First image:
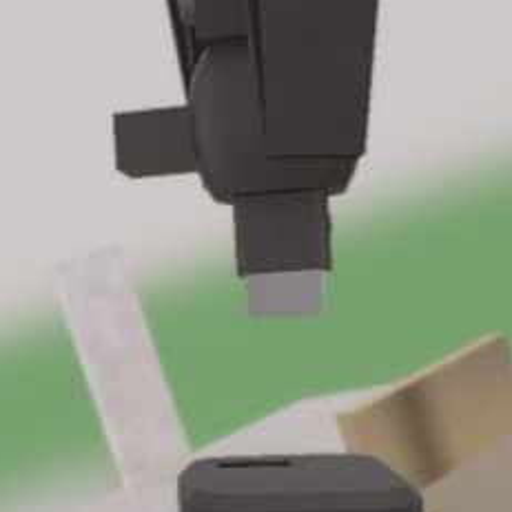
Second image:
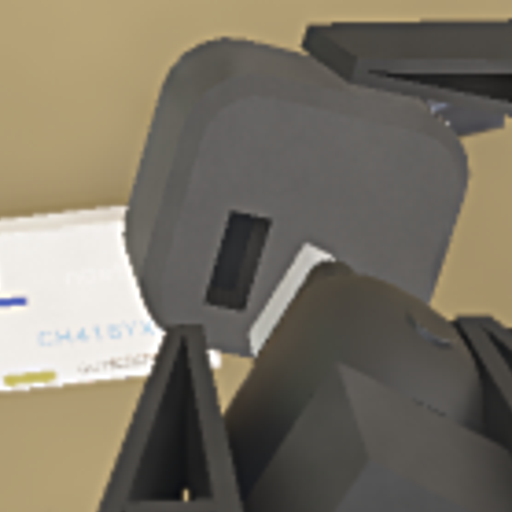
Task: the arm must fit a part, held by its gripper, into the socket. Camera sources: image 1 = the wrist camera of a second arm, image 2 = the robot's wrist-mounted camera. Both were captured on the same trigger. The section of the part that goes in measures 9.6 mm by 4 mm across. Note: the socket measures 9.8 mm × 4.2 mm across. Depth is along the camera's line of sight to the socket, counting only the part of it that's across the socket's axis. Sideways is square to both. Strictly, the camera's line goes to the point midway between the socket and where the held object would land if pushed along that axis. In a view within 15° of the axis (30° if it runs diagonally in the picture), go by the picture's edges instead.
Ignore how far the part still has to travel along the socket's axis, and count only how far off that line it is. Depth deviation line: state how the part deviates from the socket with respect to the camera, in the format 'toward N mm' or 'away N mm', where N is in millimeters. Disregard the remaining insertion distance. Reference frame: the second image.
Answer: toward 3.1 mm
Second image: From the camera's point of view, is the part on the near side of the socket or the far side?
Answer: The near side.
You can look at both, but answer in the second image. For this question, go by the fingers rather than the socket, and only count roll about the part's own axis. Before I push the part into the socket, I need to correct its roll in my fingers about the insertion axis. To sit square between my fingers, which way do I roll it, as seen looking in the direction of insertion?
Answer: Counterclockwise
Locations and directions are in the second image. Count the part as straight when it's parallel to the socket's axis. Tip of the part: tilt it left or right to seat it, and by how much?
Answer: Left by 5.0°
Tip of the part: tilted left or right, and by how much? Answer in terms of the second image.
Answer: Right by 5.0°
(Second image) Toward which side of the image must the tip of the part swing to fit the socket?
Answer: Left
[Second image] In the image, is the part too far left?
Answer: No
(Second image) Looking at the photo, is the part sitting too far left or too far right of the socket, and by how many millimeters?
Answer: Too far right, 3.2 mm
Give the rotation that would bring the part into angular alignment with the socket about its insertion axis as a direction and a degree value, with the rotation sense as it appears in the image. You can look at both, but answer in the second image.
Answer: anticlockwise 14.3 deg
